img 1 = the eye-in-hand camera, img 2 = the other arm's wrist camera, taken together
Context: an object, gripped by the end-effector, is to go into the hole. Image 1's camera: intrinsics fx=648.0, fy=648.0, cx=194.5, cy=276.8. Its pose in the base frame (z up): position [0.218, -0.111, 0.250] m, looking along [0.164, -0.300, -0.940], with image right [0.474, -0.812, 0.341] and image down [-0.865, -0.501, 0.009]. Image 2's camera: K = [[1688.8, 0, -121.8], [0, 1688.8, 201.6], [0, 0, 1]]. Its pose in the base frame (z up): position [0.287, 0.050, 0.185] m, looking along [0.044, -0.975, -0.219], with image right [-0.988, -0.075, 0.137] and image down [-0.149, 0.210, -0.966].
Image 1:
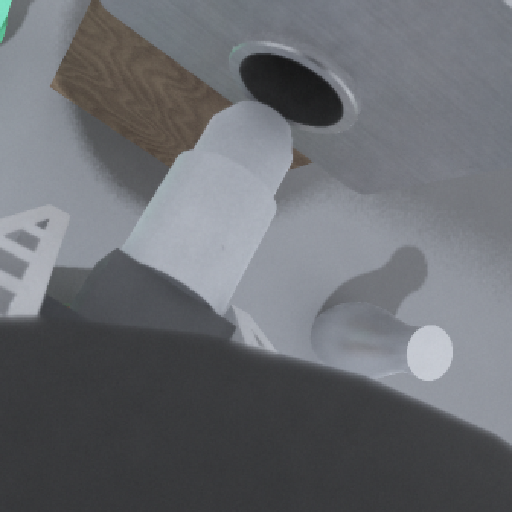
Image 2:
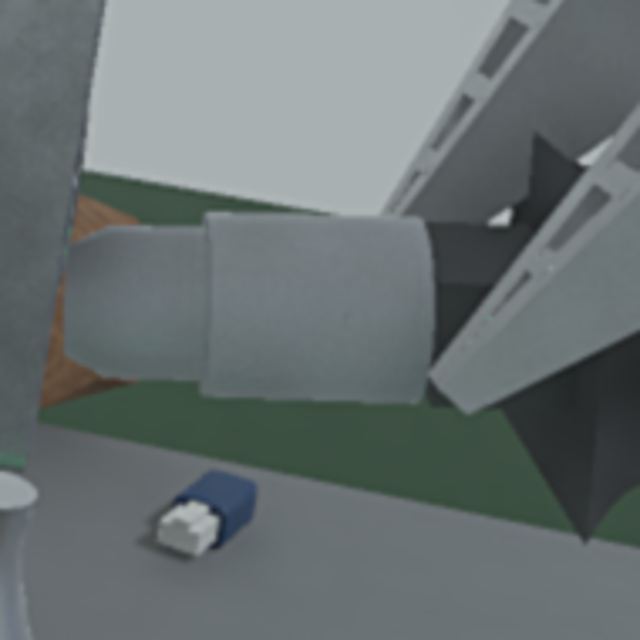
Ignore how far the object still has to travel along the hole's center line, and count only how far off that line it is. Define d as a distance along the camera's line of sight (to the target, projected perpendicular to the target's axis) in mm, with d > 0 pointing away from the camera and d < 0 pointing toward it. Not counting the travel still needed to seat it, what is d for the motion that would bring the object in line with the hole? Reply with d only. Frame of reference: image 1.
-14.3

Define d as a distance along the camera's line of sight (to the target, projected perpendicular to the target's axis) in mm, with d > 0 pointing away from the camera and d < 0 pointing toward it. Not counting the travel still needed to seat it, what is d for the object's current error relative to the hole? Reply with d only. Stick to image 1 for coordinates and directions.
14.3

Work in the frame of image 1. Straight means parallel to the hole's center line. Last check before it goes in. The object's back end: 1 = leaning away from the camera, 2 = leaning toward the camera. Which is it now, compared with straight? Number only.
2

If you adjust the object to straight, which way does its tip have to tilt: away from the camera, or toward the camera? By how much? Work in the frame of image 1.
Toward the camera, 9 degrees
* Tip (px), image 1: [261, 123]
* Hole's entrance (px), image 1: [290, 92]
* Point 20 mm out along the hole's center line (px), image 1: [238, 186]
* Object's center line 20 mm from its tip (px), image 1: [216, 203]
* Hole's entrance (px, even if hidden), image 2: [72, 186]
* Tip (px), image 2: [65, 300]
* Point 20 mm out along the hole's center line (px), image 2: [244, 211]
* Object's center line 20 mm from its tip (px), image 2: [236, 304]
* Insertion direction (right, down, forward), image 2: [-0.99, -0.15, 0.04]
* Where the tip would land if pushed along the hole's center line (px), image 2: [52, 298]
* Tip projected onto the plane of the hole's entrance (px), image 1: [264, 117]

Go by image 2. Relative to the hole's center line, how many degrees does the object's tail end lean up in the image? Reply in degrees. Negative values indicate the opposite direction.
7
